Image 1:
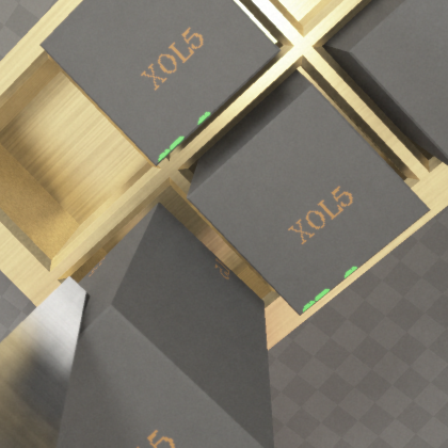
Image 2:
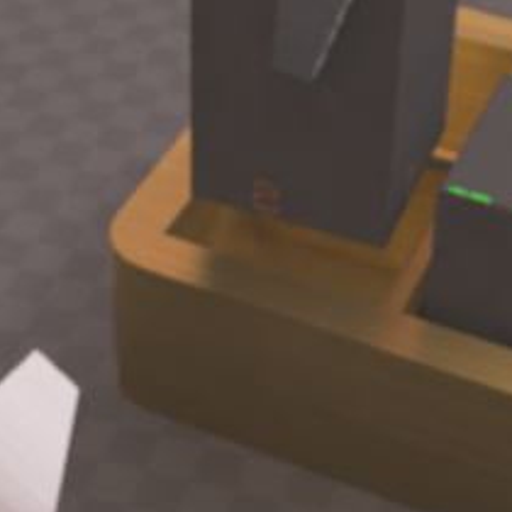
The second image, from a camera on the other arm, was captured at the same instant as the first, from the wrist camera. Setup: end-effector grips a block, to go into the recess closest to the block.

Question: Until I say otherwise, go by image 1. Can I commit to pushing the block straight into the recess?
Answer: No. Roll the block 3 deg clockwise, as seen from its tail end. Then push it straight in.
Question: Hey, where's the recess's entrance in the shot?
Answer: (167, 286)
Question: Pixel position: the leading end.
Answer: (162, 298)
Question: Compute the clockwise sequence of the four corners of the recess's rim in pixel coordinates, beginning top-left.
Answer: (66, 280), (169, 186), (271, 293), (165, 381)
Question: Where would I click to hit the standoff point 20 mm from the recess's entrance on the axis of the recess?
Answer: (157, 319)
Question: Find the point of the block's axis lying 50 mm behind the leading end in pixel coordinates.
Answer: (129, 409)
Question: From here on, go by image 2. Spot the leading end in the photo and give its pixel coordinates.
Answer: (321, 163)
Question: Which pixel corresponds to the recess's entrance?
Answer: (318, 198)
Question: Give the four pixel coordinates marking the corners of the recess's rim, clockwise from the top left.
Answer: (267, 112), (453, 167), (378, 297), (176, 230)
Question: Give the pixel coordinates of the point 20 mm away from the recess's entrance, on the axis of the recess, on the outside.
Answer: (323, 117)
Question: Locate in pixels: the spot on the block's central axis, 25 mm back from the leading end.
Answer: (327, 59)
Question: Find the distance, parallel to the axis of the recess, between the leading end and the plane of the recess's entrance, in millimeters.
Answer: 8.4 mm
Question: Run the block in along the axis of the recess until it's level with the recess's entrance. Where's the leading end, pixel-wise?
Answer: (320, 196)
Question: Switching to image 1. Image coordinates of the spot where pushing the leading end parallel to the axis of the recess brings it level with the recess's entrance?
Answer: (166, 285)
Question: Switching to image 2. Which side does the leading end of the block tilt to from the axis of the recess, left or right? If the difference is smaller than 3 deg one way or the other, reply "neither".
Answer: neither
